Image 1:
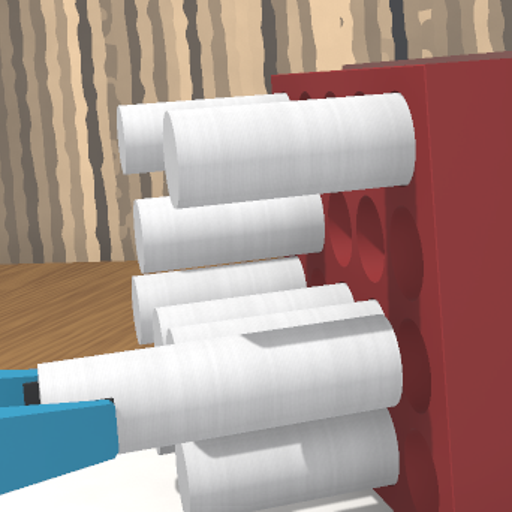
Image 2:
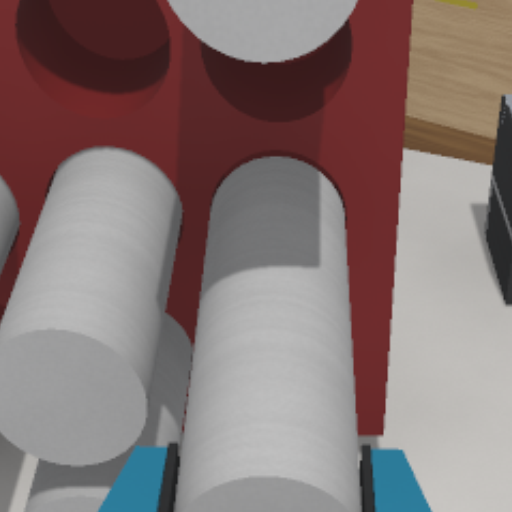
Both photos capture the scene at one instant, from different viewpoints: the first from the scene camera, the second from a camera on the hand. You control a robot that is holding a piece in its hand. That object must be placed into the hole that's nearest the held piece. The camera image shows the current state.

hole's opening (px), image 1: (413, 365)
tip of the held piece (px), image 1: (386, 359)
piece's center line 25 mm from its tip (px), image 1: (298, 373)
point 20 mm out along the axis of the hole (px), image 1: (345, 376)
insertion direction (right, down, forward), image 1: [0.95, -0.09, 0.30]
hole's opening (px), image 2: (278, 217)
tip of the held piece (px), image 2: (277, 222)
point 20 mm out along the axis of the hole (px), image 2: (276, 268)
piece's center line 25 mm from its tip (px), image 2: (275, 291)
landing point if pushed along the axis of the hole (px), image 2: (278, 203)
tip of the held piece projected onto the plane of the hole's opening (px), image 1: (413, 355)

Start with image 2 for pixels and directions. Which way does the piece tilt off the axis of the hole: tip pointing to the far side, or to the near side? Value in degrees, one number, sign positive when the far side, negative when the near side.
0

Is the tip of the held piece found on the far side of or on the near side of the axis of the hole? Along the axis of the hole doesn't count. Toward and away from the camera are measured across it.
near side

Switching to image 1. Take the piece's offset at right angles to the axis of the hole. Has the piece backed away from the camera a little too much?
No

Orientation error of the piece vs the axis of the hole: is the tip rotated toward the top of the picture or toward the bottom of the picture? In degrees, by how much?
0 degrees
